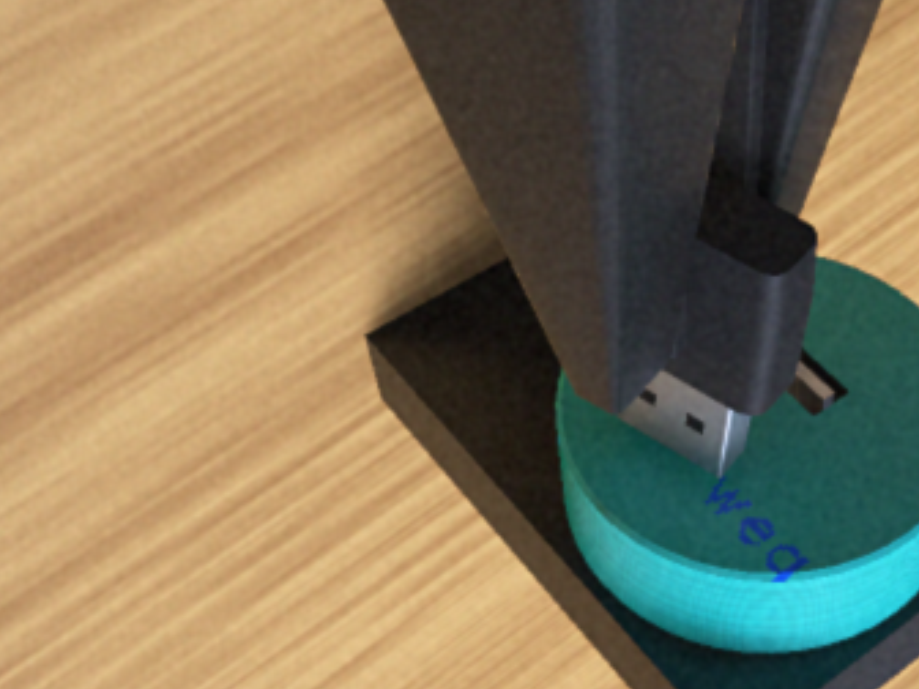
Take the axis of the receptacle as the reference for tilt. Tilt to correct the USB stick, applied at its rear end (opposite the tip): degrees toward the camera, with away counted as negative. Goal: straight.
2°

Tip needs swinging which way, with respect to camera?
Away from the camera.

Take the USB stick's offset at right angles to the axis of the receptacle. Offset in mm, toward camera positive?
10.1 mm

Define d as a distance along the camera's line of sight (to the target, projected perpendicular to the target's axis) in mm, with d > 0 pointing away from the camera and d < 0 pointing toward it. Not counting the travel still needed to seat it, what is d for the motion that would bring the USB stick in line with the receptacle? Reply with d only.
10.1

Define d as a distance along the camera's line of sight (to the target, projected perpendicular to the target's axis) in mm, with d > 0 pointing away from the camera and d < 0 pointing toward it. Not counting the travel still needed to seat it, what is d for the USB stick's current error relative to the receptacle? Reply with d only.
-10.1

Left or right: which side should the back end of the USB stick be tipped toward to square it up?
Left

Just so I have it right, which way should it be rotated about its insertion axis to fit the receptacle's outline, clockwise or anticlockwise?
Clockwise

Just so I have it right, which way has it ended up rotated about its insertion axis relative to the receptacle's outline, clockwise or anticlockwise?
Anticlockwise

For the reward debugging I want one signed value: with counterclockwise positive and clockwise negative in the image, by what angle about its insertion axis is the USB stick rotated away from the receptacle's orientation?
17°

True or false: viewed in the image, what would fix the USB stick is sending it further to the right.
True

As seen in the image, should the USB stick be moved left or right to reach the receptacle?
Right
